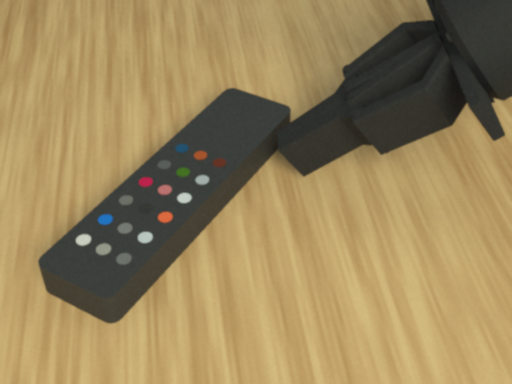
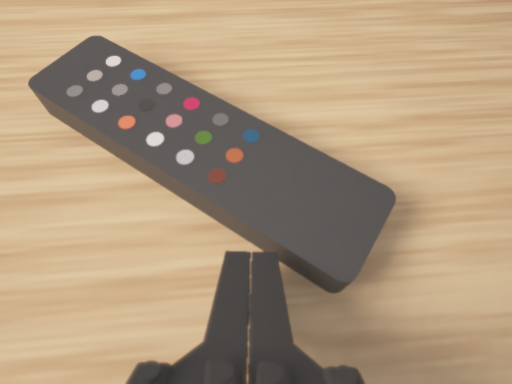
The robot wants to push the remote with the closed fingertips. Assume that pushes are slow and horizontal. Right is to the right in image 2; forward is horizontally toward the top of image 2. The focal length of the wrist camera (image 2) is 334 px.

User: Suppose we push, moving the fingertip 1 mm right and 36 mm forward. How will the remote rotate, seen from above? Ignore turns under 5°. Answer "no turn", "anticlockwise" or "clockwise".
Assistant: anticlockwise
